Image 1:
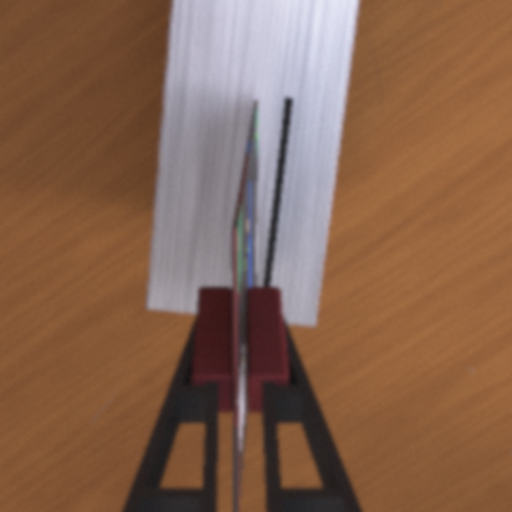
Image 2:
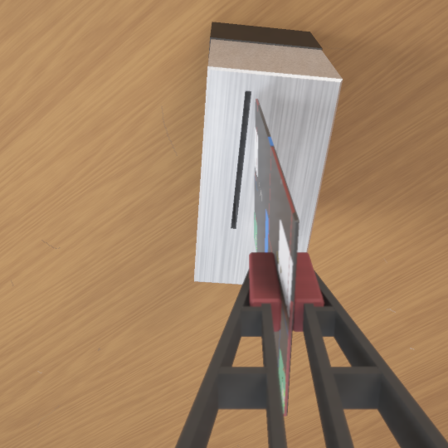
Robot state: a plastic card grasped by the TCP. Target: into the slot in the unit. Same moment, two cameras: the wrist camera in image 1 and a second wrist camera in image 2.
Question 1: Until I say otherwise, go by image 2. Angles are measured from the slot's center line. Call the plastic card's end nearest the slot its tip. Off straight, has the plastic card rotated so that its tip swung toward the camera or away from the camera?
Away from the camera

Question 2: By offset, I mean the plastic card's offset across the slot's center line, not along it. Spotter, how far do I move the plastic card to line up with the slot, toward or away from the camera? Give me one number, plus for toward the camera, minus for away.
+1.4 mm

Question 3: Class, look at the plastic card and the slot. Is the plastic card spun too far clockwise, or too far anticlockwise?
anticlockwise

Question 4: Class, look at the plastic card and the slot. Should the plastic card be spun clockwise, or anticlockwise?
clockwise

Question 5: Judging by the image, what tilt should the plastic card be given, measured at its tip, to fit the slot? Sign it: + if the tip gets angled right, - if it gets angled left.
2°

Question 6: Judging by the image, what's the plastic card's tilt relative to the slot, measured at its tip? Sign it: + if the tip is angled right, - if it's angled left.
-2°

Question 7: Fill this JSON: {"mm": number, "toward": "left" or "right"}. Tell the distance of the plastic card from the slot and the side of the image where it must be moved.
{"mm": 5.3, "toward": "left"}
